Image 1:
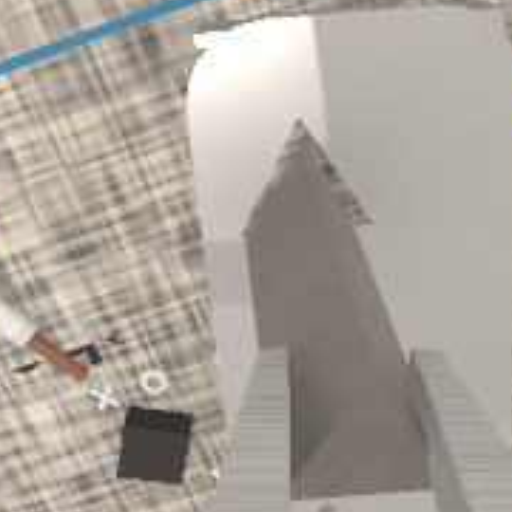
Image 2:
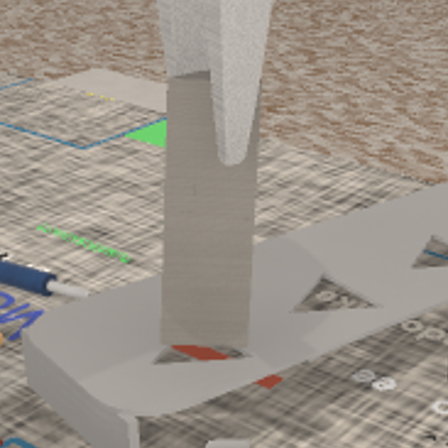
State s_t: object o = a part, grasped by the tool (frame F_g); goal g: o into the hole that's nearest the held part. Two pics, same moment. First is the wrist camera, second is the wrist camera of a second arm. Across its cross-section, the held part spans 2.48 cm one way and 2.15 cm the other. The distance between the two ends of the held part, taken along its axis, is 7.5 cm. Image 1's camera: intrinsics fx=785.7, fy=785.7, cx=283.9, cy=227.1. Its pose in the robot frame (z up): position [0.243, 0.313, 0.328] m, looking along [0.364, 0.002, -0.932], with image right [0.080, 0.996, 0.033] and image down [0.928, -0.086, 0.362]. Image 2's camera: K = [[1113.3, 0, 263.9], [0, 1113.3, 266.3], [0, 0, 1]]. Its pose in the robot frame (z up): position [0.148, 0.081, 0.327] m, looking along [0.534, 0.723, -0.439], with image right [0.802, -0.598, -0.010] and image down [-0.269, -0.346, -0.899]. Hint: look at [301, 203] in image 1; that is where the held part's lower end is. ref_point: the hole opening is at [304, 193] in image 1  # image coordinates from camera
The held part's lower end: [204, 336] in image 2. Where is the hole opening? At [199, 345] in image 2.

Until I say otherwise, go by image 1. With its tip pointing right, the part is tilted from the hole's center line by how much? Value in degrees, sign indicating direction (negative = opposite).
-3
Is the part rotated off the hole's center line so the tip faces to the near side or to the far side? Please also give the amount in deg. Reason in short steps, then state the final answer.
Tip at [301, 203]
50 mm back along its center line: [339, 341]
If it were straight, that would be at [318, 309]
The difference has a component of 36.3 px to the far side
At about 5.55 px/mm, that's 36.3 / 5.55 = 6.5 mm
Its back end leans asin(6.5 / 50) = 7° that way, so its tip points to the near side
=> near side, 7°
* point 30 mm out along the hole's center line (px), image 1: [313, 245]
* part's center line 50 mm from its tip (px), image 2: [211, 168]
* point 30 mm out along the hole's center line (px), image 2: [195, 252]
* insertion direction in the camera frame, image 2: [0.01, 0.90, 0.44]
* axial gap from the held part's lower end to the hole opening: 3.2 mm
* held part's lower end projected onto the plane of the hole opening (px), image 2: [204, 345]
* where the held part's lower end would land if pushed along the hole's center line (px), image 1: [300, 198]
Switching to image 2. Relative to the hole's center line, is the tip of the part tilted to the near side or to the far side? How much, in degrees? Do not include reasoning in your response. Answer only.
near side, 7°
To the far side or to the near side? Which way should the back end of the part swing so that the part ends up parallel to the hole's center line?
near side
